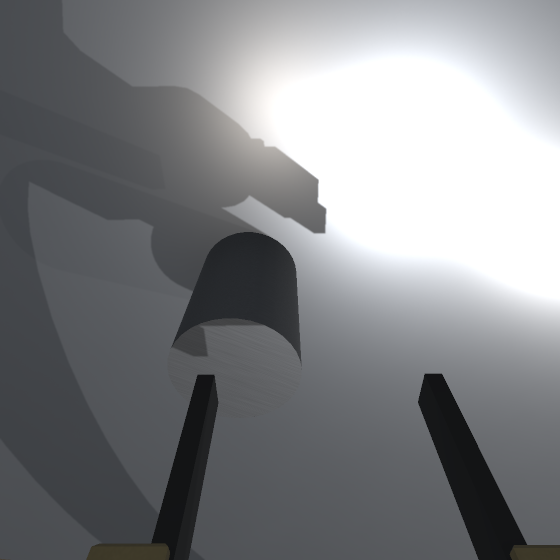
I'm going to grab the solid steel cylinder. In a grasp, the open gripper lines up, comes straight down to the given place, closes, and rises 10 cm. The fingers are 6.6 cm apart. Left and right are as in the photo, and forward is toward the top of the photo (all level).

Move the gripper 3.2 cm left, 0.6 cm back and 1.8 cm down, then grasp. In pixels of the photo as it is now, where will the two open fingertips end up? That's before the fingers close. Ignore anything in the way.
(139, 361) and (315, 360)

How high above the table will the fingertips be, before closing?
7.5 cm

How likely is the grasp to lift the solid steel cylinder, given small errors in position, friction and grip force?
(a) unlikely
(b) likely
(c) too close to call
c

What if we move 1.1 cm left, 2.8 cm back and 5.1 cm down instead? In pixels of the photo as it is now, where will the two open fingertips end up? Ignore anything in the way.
(216, 349) and (353, 348)

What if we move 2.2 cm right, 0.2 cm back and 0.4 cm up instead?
(284, 402) and (493, 401)

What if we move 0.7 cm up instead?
(213, 403) and (427, 402)

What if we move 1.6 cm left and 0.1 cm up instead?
(167, 389) and (371, 388)

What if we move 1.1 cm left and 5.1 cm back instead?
(200, 480) and (367, 480)

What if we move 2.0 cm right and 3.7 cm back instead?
(278, 458) and (455, 458)

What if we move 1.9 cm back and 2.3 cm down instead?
(229, 379) and (393, 378)

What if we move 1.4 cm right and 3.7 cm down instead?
(264, 319) and (426, 318)
